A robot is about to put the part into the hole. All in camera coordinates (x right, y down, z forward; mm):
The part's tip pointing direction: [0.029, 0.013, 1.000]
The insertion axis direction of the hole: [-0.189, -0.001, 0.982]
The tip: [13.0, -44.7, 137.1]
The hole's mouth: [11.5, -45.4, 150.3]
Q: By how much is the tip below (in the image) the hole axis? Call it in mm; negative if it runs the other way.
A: +1
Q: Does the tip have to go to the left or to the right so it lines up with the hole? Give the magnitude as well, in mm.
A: Right, 1 mm
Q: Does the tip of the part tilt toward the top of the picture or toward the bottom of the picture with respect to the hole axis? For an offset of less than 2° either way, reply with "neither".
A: neither
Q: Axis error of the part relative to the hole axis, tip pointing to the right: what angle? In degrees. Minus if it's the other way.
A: +13
